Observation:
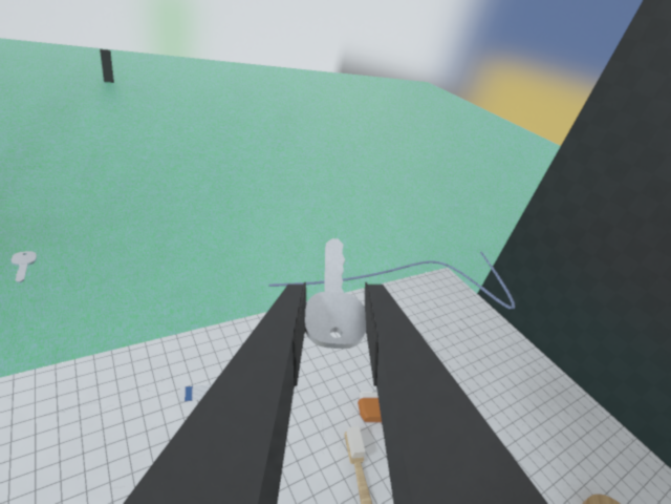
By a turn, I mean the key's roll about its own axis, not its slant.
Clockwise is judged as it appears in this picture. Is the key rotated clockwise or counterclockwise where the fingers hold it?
Clockwise
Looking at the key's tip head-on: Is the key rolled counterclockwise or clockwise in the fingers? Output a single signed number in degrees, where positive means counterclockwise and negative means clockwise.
7.7
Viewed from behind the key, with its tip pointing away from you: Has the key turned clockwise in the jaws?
Yes
